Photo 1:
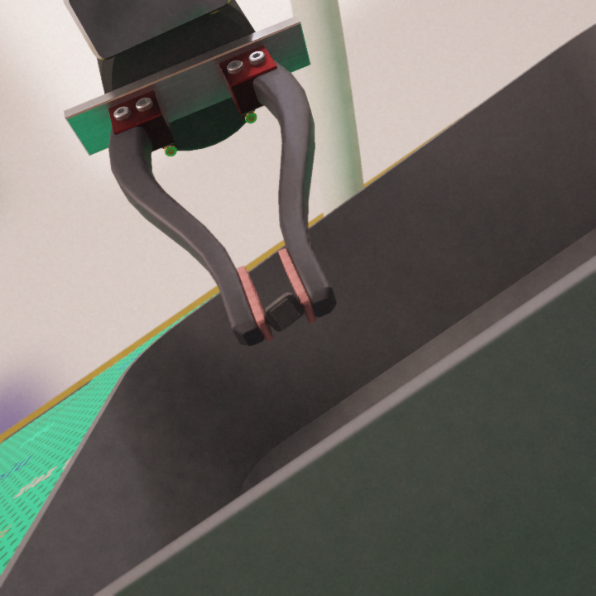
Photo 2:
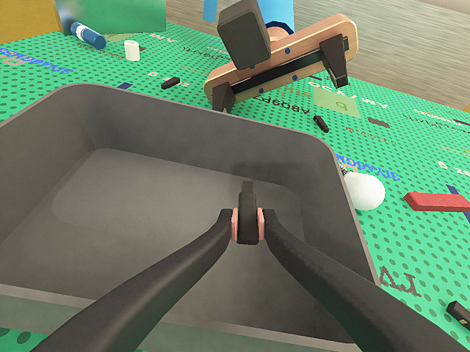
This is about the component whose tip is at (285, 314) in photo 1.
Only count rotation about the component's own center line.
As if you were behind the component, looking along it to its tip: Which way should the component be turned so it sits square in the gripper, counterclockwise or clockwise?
Counterclockwise
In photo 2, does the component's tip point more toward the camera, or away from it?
Away
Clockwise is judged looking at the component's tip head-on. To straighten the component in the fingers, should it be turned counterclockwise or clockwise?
Clockwise
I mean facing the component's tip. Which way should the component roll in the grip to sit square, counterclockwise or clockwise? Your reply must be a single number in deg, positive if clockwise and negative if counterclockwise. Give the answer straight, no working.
14
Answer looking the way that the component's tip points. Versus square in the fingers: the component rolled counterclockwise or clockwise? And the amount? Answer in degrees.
14 deg clockwise
